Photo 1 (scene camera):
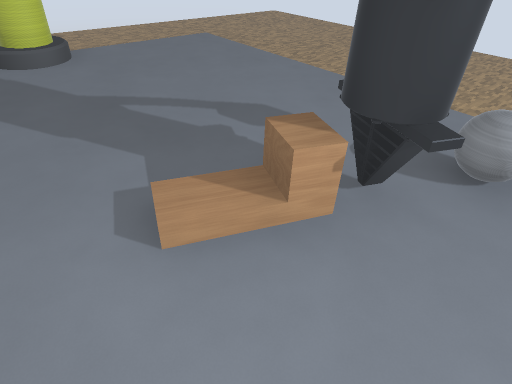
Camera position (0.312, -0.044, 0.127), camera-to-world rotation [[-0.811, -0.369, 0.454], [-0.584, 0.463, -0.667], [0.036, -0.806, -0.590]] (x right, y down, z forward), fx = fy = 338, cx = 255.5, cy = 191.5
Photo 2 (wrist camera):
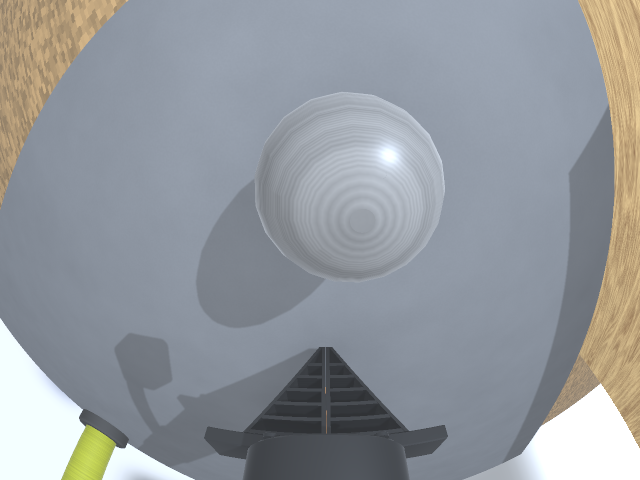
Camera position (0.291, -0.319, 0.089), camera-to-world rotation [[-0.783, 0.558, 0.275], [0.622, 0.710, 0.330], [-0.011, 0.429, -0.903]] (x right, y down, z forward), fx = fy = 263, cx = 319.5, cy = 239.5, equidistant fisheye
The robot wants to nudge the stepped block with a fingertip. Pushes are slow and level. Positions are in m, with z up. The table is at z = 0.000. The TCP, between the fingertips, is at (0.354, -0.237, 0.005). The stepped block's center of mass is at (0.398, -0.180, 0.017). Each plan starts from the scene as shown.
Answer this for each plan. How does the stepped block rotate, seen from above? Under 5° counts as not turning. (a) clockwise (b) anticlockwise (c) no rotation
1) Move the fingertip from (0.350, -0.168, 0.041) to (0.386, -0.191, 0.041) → b
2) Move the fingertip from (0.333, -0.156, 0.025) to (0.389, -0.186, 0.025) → b
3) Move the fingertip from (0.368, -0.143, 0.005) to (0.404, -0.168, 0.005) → a
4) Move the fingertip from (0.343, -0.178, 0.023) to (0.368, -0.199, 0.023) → b
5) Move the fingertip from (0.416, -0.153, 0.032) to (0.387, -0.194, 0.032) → c
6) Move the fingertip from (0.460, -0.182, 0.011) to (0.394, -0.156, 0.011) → b
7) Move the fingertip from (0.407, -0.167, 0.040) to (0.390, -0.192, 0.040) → c
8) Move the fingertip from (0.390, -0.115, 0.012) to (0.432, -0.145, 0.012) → a
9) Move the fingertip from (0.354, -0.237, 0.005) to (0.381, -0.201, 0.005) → c
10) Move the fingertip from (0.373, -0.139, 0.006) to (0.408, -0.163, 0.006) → a
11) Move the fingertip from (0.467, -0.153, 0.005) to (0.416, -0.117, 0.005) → b
